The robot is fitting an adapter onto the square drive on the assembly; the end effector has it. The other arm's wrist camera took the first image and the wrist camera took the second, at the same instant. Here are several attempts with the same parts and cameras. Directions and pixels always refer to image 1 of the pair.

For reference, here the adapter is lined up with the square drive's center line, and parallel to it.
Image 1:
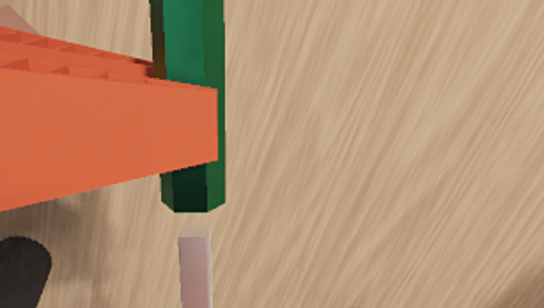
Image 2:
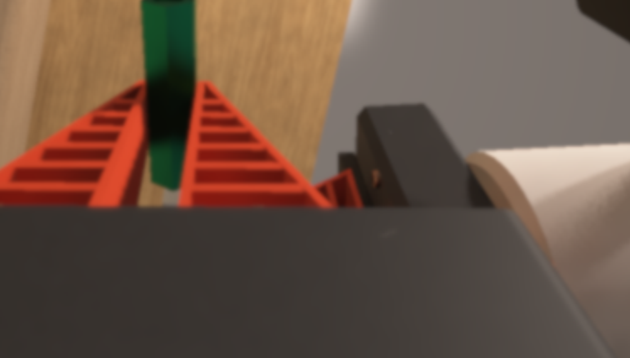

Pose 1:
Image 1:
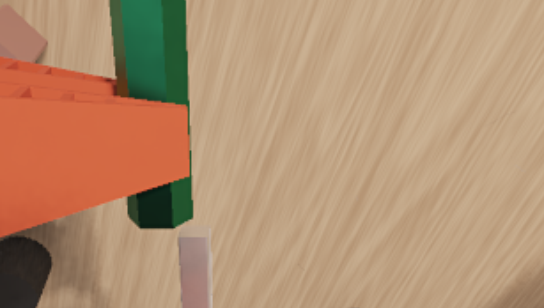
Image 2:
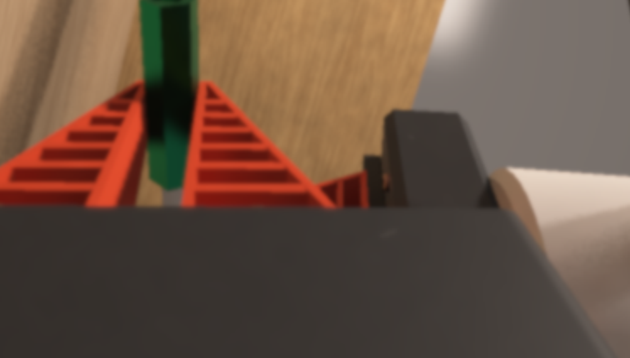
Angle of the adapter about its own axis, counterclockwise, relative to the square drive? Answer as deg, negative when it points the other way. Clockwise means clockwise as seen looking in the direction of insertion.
+1

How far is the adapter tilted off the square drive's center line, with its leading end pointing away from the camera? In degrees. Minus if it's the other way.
0

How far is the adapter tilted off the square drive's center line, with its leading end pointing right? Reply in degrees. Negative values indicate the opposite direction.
0

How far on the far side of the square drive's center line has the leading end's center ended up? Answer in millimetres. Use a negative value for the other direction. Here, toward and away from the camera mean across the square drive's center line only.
-1.0

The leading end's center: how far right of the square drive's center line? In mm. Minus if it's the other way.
-6.9

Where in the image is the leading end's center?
(160, 218)

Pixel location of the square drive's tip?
(194, 231)

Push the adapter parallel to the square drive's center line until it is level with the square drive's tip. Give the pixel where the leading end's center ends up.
(161, 234)

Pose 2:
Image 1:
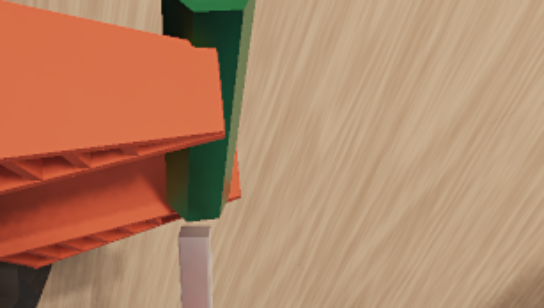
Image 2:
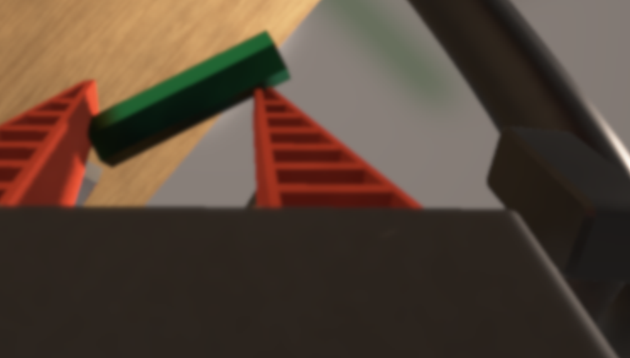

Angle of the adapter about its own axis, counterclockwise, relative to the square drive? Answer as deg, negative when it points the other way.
+16

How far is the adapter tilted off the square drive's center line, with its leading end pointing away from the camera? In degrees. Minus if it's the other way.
+33

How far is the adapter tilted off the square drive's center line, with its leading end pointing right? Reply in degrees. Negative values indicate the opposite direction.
-3

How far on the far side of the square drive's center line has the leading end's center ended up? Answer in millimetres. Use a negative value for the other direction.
+1.1

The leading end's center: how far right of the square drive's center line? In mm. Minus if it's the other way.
+1.0

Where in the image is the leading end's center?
(198, 198)

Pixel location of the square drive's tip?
(194, 231)

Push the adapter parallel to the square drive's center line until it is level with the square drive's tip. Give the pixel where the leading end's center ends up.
(199, 229)

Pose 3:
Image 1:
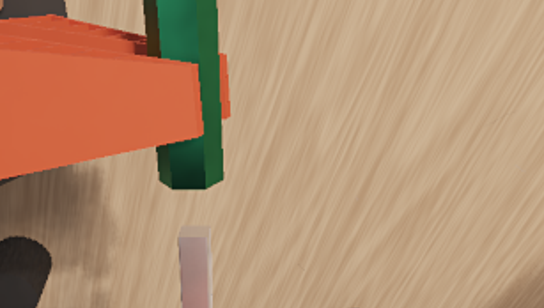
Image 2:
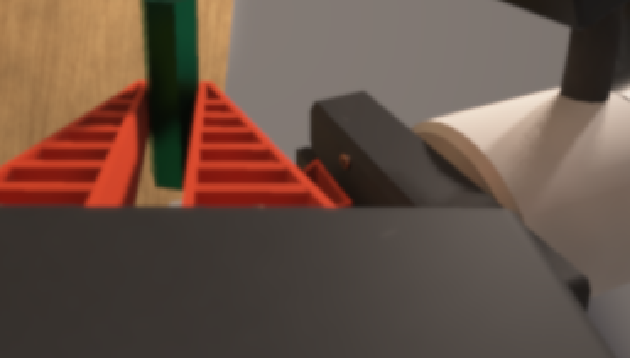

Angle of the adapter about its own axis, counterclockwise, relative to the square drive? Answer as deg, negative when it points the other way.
+2

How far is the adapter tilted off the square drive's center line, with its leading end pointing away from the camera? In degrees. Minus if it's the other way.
0

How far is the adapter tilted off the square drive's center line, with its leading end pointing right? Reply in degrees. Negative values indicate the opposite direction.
+2

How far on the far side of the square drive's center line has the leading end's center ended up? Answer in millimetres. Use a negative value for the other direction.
+1.5

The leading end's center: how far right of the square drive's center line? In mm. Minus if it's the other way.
-0.3

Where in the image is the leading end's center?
(191, 181)

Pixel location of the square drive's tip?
(194, 231)

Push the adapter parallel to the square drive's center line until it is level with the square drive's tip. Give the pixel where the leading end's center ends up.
(193, 228)

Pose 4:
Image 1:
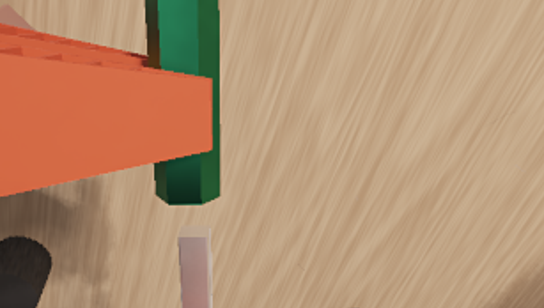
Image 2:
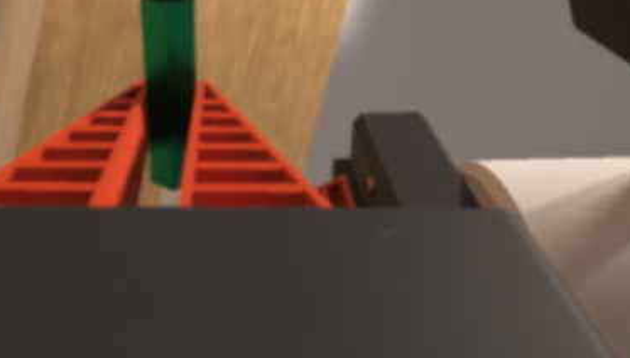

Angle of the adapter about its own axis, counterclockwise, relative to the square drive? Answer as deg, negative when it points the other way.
0

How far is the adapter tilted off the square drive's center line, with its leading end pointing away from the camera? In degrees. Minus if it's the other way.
-2

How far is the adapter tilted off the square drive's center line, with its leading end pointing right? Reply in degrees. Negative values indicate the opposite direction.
0

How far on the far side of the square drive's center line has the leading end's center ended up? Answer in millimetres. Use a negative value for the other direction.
-0.4

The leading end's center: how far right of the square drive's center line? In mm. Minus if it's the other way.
-1.1

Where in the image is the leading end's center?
(188, 196)

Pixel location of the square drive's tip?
(194, 231)

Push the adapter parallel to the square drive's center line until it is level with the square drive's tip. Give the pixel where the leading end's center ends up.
(189, 232)
